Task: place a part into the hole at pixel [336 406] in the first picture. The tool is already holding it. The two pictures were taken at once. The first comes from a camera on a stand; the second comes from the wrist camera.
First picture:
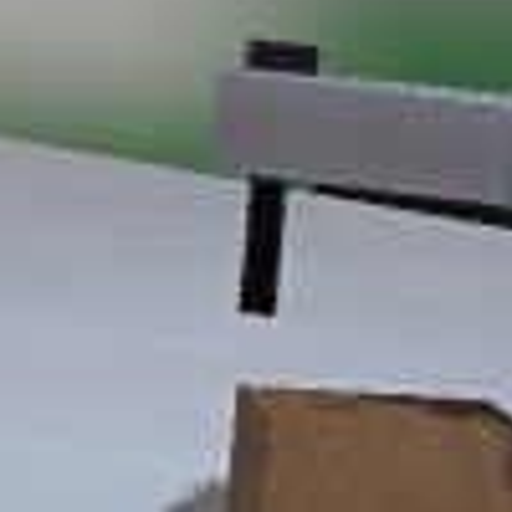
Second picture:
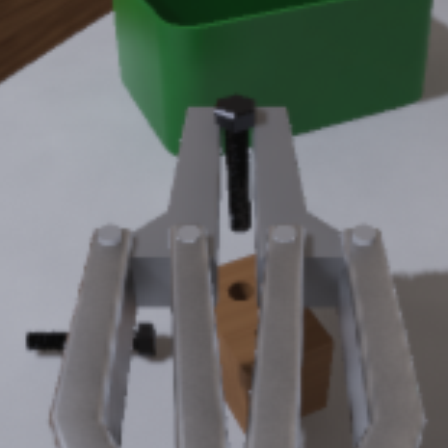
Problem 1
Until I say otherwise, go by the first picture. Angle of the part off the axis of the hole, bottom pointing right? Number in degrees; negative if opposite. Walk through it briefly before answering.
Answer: Bottom at x=256, y=312
30 mm back along its center line: x=277, y=97
If it were straight, that would be at x=278, y=97
The difference has a component of 0.8 px left
At about 7.28 px/mm, that's 0.8 / 7.28 = 0.1 mm
Its back end leans asin(0.1 / 30) = 0° that way
=> 0
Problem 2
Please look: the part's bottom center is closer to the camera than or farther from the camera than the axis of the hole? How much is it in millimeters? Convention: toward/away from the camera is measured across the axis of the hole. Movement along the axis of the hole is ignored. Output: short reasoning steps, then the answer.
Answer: The first picture: bottom at x=256, y=312, hole at x=336, y=406
The second picture: bottom at x=240, y=226, hole at x=241, y=291
Let g be the gap along the axis, d the offset away from the first picture's camera, and s the offset to the right in the first picture
s ≈ -12.3 mm
In the first picture it looks 11.8 mm out along the axis: 0.98 g + 0.18 d = 11.8
In the second picture it looks 0.2 mm across the axis (right is positive): 0.98 d + 0.2 s = 0.2
Solving: g = 11.5 mm, d = 2.7 mm
=> 2.7 mm farther
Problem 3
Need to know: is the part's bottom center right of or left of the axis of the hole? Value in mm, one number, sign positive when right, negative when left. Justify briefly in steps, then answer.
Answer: Bottom at x=256, y=312, hole at x=336, y=406
Gap along the axis ≈ 11.6 mm
Pushed straight in, it lands at x=248, y=394
Its miss has a component of 88.8 px left
Scale that way ≈ 7.21 px/mm
Offset = 88.8 / 7.21 = 12.3 mm
=> -12.3
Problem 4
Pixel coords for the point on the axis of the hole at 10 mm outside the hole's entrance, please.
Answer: x=344, y=335
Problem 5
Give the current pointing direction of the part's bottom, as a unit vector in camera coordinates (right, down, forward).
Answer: [-0.10, 0.99, 0.11]
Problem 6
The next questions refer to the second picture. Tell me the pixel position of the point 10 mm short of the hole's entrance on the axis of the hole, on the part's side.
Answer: x=240, y=263
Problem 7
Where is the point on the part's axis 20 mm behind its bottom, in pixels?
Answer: x=237, y=165
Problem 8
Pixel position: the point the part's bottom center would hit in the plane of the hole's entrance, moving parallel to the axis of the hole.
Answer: x=241, y=258
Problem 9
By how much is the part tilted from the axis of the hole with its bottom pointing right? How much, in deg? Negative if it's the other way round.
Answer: +1
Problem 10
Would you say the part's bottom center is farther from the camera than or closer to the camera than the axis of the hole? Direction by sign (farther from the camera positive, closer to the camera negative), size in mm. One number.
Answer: +12.6
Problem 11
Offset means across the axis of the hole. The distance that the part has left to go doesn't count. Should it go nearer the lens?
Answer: Yes
